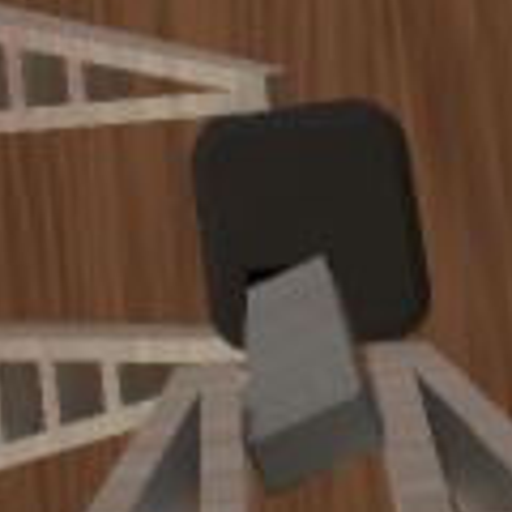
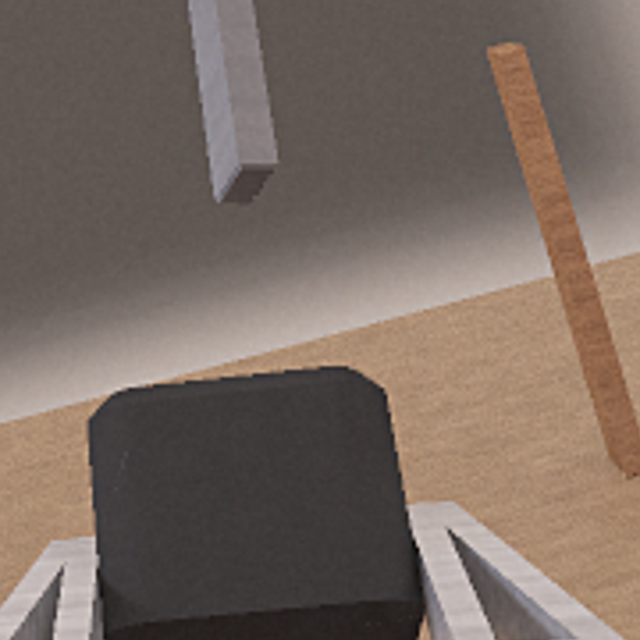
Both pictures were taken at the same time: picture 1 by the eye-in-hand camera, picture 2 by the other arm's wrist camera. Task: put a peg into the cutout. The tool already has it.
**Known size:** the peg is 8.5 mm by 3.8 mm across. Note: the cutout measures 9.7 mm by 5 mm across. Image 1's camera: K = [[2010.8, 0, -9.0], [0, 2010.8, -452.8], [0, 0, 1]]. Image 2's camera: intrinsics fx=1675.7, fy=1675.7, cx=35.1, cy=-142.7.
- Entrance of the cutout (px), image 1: (292, 290)
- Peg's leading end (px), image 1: (293, 290)
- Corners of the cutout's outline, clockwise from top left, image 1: (246, 270), (332, 261), (339, 309), (252, 318)
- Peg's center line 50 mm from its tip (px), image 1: (304, 372)
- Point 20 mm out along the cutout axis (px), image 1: (296, 315)
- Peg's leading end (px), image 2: (246, 186)
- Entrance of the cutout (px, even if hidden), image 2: (305, 397)
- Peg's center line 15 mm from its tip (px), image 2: (226, 46)
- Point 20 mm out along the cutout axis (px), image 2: (272, 185)
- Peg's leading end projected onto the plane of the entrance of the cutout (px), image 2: (278, 400)
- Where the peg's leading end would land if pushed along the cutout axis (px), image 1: (290, 267)
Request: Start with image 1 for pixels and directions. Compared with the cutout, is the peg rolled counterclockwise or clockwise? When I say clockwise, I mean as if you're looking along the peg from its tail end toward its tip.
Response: Counterclockwise
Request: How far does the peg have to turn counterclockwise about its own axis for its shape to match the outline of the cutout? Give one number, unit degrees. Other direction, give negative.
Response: -18
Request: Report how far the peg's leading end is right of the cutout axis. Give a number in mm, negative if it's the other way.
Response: -0.2
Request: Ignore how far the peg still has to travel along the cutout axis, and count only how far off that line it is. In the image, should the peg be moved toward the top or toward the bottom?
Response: Bottom
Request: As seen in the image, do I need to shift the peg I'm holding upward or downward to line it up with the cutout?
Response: downward
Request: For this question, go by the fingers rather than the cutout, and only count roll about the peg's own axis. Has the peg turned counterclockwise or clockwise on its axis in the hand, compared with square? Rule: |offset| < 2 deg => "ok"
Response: Counterclockwise
